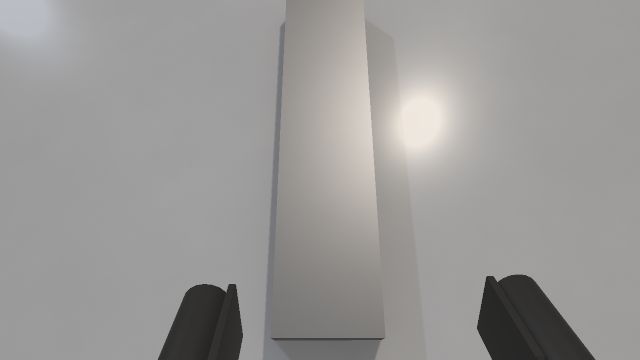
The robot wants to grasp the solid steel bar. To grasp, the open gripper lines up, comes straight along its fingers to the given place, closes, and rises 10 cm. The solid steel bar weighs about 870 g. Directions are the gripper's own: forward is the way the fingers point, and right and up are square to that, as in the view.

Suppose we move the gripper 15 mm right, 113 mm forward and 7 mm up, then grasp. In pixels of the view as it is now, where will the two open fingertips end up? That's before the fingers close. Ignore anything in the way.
[305, 135] and [426, 131]

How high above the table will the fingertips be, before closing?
12 mm

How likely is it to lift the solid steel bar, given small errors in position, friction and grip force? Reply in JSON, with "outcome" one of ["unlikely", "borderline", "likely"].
{"outcome": "unlikely"}

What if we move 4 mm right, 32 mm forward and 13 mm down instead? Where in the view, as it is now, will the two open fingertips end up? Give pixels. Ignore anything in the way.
[271, 271] and [450, 266]
